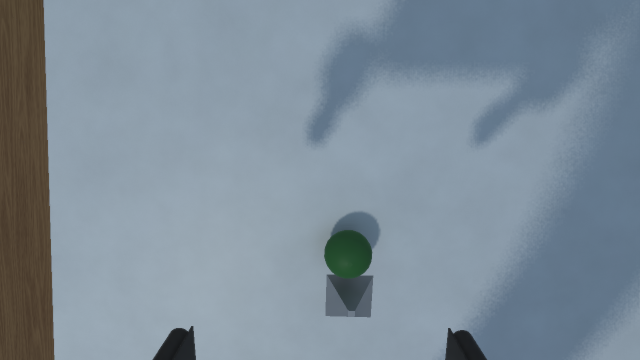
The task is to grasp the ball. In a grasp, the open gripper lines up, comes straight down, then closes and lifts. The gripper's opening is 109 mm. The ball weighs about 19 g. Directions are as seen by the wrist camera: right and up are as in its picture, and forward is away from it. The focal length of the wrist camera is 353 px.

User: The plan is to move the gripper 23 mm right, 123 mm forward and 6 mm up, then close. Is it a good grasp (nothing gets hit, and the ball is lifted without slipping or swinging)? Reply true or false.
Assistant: false
